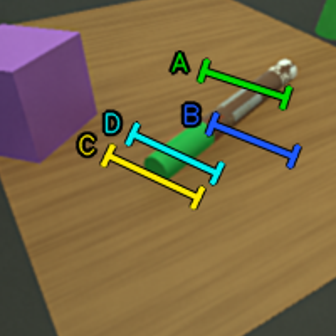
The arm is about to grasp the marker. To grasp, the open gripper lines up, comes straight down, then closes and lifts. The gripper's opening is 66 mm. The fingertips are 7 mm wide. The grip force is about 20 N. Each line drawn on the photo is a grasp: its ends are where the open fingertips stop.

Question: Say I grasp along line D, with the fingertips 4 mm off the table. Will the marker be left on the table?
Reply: No.
